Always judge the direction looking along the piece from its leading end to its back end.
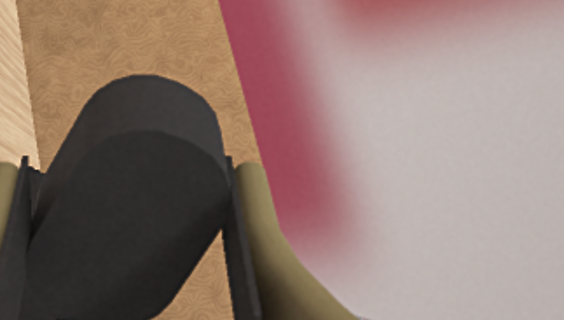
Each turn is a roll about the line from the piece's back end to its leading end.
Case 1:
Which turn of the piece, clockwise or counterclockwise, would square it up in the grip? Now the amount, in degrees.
27.7° clockwise

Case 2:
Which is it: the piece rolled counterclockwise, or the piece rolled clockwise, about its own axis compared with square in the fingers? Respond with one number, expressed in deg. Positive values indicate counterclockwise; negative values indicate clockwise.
+27.7
